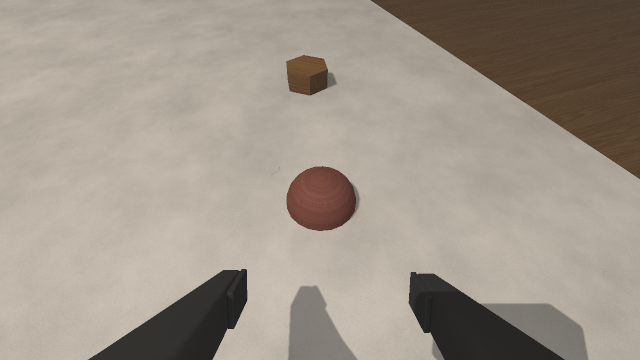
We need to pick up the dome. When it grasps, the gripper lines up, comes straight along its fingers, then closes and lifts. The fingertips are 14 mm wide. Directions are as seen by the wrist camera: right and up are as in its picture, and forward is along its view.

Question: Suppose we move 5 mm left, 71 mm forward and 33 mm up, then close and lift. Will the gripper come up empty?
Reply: Yes.
